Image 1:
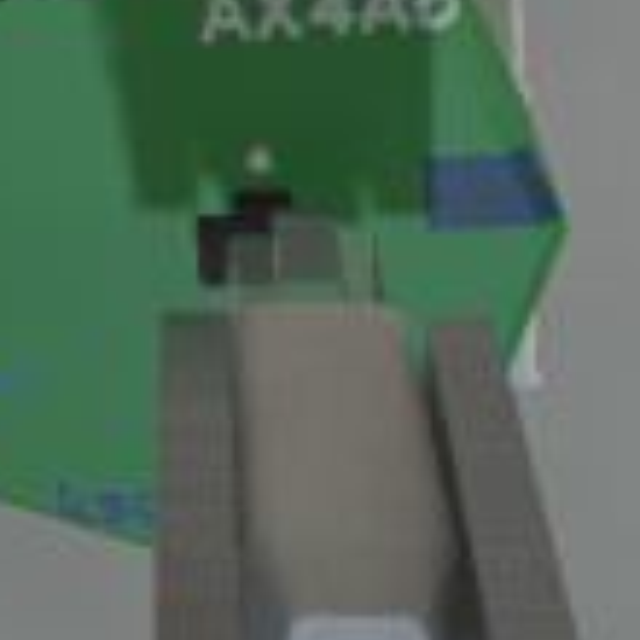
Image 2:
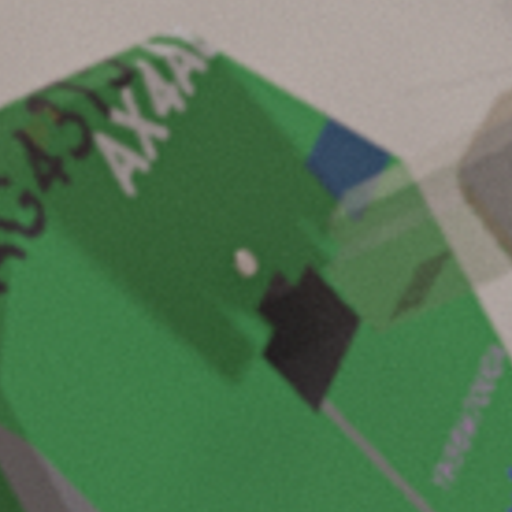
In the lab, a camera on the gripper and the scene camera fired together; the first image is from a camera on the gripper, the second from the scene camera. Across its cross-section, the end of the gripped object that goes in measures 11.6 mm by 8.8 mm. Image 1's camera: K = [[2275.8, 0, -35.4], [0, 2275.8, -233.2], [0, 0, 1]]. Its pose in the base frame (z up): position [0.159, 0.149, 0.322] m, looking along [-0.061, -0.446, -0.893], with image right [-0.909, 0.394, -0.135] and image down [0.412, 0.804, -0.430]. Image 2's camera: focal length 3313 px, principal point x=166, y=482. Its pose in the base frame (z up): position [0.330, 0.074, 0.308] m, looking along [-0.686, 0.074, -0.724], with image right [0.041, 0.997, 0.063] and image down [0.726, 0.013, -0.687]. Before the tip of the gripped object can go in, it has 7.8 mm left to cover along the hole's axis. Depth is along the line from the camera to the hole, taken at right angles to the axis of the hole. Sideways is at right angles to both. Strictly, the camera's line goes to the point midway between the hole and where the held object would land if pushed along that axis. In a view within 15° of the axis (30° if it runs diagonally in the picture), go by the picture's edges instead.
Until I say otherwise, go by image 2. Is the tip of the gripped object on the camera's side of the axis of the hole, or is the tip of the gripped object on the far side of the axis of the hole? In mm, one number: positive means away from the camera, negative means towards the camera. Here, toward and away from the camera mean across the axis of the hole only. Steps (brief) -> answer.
Image 2: tip at x=375, y=262, hole at x=312, y=337
Image 1: tip at x=301, y=269, hole at x=265, y=248
Let g be the gap along the axis, d the offset away from image 2's camera, and s the offset downward in image 2
s ≈ -3.0 mm
In image 2 it looks 7.1 mm out along the axis: 0.78 g + 0.63 d = 7.1
In image 1 it looks 2.8 mm across the axis (right is positive): 0.91 d - 0.42 s = 2.8
Solving: g = 7.7 mm, d = 1.7 mm
=> 1.7
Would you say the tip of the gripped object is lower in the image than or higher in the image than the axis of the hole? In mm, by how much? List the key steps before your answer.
Tip at x=375, y=262, hole at x=312, y=337
Gap along the axis ≈ 7.8 mm
Pushed straight in, it lands at x=307, y=298
Its miss has a component of 37.1 px up in the image
Scale that way ≈ 12.46 px/mm
Offset = 37.1 / 12.46 = 3.0 mm
=> higher, 3.0 mm
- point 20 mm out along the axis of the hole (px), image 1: x=275, y=369
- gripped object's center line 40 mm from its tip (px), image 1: x=344, y=577
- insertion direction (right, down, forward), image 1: [0.09, -0.27, 0.96]
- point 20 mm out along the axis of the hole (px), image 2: x=495, y=243
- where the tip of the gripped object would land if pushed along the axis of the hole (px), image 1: x=296, y=226
